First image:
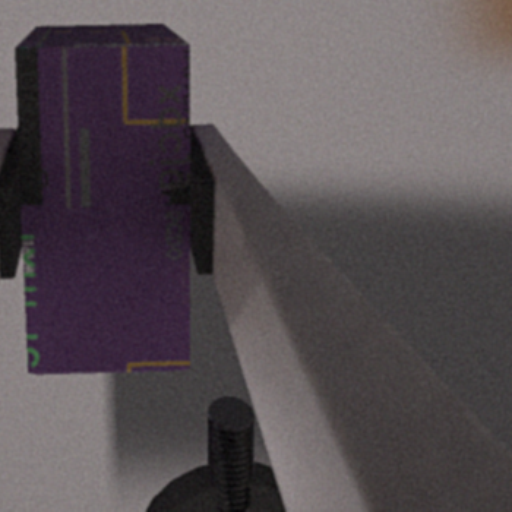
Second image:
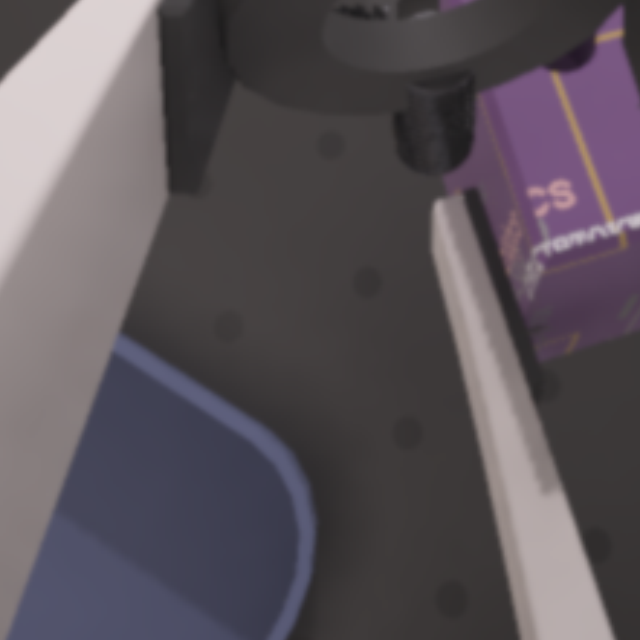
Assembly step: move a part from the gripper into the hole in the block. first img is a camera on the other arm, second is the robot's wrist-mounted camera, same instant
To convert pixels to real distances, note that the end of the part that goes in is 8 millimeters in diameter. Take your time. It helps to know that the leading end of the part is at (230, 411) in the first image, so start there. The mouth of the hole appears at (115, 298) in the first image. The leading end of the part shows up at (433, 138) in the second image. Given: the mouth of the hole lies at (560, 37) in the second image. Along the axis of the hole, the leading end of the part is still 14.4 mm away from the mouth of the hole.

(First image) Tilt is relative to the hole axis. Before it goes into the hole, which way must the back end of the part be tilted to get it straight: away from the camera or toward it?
The back end must be tilted 4° toward the camera.
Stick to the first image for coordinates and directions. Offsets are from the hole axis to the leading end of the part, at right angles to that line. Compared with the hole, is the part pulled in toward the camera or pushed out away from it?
Pulled in
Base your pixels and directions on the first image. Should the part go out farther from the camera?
Yes
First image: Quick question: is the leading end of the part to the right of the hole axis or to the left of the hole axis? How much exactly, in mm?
right, 20 mm
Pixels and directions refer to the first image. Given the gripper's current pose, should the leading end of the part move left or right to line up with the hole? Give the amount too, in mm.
left, 20 mm
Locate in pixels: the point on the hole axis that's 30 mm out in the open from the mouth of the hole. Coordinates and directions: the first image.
(117, 444)
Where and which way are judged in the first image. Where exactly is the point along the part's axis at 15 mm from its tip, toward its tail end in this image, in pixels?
(230, 485)
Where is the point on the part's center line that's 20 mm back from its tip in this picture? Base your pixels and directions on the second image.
(433, 37)
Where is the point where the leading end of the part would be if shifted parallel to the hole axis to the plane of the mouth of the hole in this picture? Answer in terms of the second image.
(429, 188)
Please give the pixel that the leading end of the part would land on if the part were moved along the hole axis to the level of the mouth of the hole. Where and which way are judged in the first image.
(231, 332)
